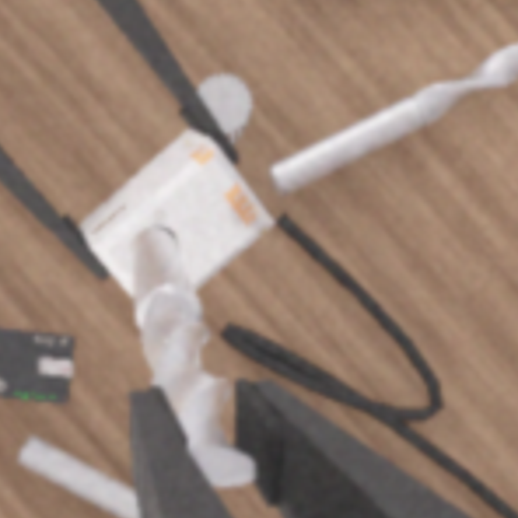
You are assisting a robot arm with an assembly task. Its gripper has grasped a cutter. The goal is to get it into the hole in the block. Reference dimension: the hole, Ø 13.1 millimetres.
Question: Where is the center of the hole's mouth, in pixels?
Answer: [156, 254]
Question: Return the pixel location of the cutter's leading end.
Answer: [151, 252]
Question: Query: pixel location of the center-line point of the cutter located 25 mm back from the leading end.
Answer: [159, 280]
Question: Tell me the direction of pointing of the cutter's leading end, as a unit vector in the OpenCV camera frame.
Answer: [-0.03, -0.41, 0.91]
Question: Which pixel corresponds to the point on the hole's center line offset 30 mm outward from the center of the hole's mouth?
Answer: [180, 285]
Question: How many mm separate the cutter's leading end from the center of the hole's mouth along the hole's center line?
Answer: Hard to tell at this size: probably 8 to 35 mm. A closer look would help.
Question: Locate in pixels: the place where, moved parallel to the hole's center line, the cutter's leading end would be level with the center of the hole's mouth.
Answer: [142, 241]
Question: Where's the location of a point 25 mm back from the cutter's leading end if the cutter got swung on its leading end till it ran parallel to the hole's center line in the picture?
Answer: [171, 279]
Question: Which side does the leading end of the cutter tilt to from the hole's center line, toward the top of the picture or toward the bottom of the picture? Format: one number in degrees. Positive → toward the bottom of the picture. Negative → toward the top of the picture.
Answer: 0
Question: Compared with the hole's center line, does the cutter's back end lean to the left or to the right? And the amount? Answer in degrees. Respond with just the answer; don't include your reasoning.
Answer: Left, 6°
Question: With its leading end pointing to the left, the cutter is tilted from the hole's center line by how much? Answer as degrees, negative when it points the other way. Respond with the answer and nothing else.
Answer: -6
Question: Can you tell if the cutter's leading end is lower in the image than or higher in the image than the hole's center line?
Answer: Higher
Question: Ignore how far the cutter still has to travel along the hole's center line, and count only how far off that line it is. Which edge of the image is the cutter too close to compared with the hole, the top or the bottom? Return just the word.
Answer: top
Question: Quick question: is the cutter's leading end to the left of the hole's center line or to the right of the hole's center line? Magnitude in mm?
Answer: Left, 3.2 mm
